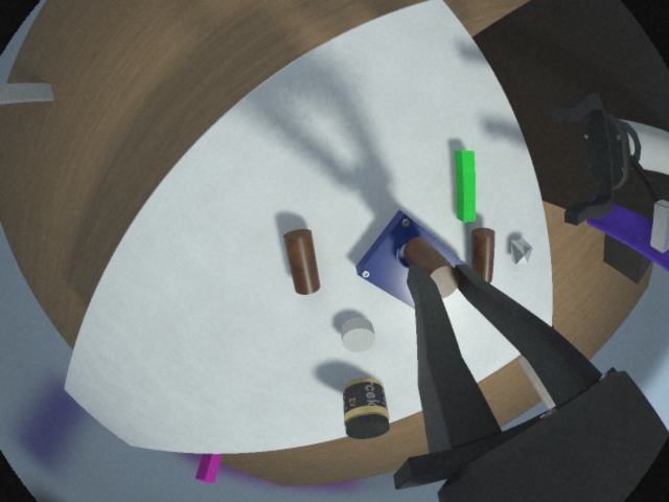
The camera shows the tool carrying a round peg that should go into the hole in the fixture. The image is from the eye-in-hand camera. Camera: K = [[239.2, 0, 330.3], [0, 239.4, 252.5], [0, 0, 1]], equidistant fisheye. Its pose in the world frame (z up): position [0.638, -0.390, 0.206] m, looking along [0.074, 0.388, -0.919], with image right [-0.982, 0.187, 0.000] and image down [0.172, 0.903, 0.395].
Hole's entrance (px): (413, 254)
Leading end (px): (417, 250)
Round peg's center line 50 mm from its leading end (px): (440, 280)
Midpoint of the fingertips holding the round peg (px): (437, 273)
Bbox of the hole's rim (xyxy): [399, 240, 426, 267]
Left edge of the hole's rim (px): (399, 254)
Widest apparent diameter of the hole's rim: 28 px
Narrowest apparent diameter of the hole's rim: 25 px
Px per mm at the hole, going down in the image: 1.1
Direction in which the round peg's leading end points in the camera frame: [0.00, -0.39, 0.92]
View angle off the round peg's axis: 30°
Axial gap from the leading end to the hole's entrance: 5.7 mm
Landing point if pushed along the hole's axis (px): (415, 248)
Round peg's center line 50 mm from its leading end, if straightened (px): (440, 280)
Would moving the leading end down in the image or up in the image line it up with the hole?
Down
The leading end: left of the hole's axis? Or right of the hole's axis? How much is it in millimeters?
Right, 0.9 mm
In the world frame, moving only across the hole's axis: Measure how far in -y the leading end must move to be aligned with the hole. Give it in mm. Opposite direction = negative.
-5.3
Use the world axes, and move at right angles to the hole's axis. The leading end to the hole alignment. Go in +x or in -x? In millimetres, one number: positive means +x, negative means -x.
+2.0
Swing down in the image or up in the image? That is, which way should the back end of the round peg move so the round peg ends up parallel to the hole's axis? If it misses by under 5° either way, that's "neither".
neither
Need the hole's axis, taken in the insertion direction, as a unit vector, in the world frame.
[0.00, 0.00, -1.00]
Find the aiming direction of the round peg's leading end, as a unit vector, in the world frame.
[0.00, 0.00, -1.00]
